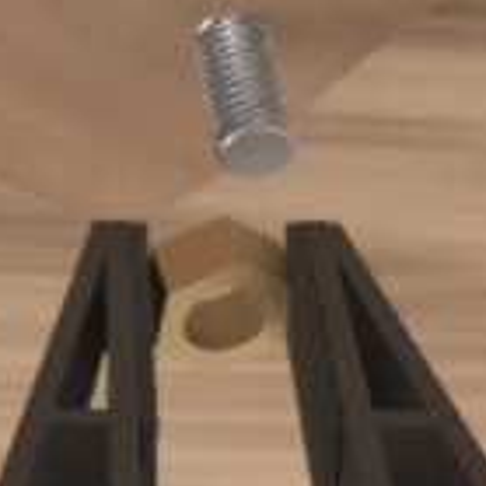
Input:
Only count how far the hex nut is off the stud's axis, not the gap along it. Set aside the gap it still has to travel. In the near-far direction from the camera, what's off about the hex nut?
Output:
It's too far from the camera.

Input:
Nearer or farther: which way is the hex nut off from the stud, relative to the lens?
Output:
Farther

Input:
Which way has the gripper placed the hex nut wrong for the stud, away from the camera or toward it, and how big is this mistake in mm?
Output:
Away from the camera, 2.6 mm.

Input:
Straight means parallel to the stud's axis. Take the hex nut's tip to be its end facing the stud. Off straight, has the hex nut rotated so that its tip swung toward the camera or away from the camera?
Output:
Away from the camera

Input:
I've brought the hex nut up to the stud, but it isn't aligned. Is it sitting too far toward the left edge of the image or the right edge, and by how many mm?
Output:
The left edge, 5.0 mm

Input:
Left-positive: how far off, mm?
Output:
5.0 mm

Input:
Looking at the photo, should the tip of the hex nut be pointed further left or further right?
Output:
It should be pointed further right.

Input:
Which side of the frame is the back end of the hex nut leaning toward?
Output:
Right

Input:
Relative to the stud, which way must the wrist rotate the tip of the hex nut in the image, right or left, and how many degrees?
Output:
Right, 8 degrees
